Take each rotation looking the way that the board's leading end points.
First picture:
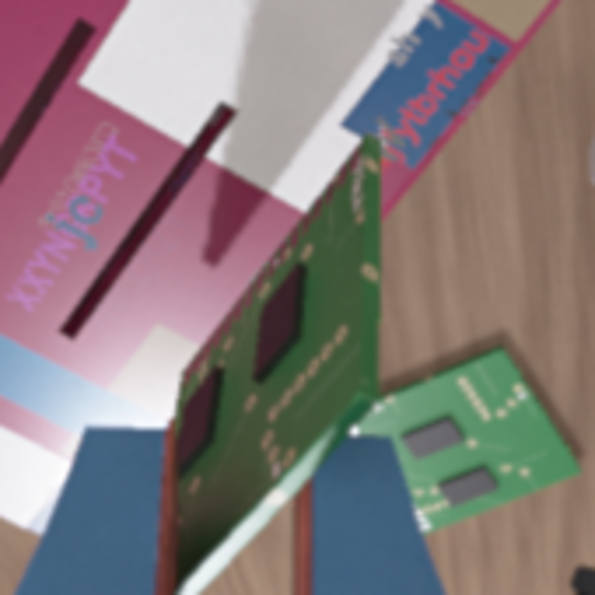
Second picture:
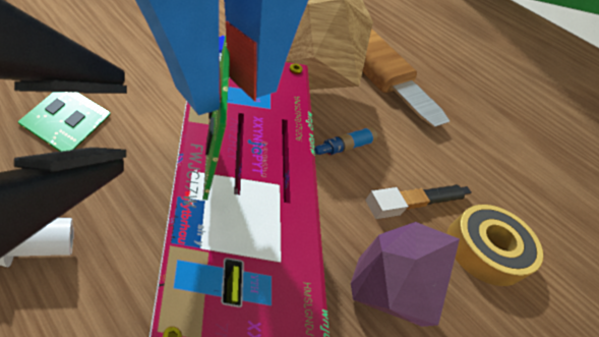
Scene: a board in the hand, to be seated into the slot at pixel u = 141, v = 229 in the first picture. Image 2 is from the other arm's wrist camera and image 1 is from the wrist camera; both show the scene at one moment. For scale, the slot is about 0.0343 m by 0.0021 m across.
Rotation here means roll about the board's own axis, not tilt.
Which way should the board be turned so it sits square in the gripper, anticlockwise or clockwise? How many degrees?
29 degrees anticlockwise
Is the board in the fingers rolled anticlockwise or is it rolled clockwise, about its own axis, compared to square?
Clockwise
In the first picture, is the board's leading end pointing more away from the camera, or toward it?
Away
